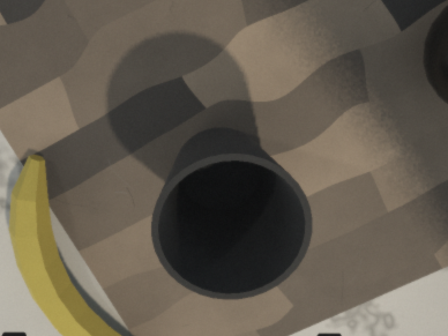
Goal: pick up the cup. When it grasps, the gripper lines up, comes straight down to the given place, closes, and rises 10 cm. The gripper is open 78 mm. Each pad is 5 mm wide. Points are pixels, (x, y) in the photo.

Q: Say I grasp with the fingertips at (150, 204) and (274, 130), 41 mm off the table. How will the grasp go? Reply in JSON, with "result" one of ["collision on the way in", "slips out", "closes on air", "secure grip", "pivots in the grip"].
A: {"result": "secure grip"}
